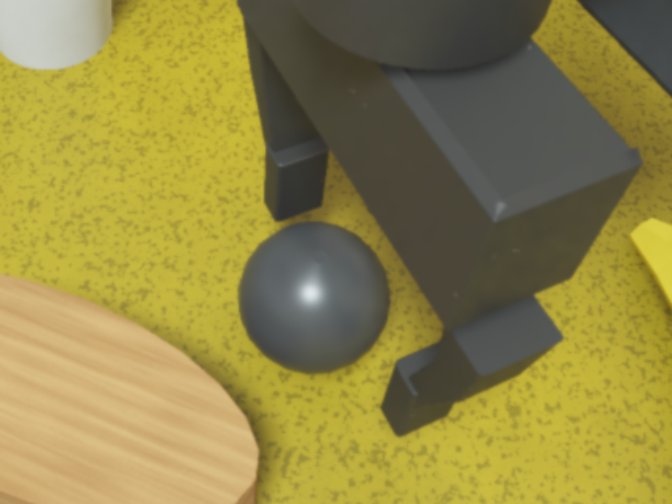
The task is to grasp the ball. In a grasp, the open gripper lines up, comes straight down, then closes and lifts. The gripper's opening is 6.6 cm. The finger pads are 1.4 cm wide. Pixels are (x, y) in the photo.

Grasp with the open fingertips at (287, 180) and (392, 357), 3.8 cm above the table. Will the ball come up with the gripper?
No.
